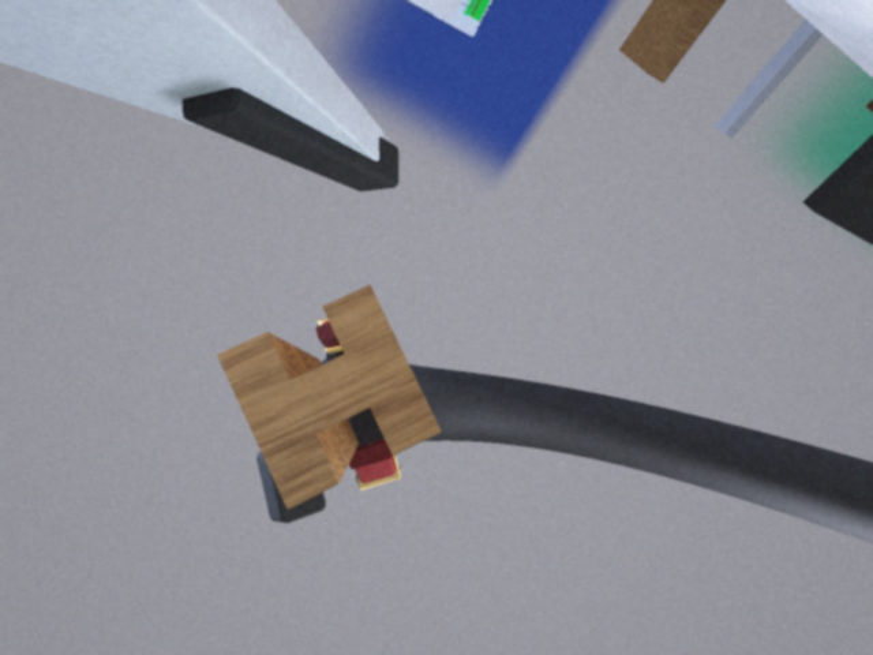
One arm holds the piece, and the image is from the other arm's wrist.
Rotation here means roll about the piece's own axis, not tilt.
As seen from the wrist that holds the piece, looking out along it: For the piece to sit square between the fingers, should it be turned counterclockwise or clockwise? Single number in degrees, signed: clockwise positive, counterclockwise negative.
-11.2
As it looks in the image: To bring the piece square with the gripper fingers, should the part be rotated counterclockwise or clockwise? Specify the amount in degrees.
clockwise, 11.2°
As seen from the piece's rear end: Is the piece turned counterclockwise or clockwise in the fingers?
clockwise
